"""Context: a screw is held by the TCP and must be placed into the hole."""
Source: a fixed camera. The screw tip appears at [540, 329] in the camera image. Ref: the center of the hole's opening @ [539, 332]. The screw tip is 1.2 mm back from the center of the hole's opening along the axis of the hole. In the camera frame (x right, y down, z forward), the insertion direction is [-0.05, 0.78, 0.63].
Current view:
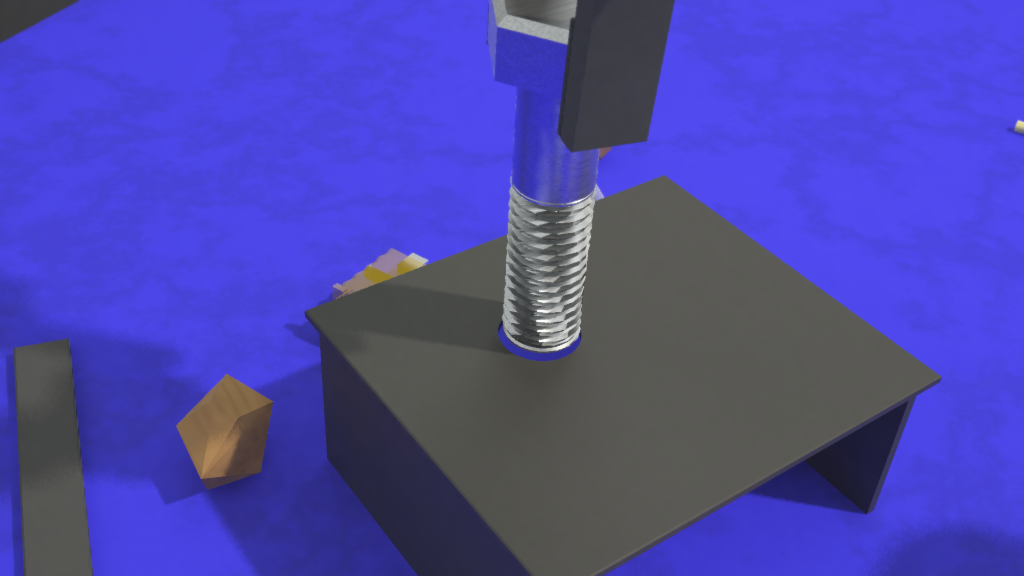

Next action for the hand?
It's lined up and straight, so push it straight in.
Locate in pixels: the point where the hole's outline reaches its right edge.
[581, 336]
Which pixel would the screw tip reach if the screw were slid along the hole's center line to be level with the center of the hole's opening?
[540, 332]
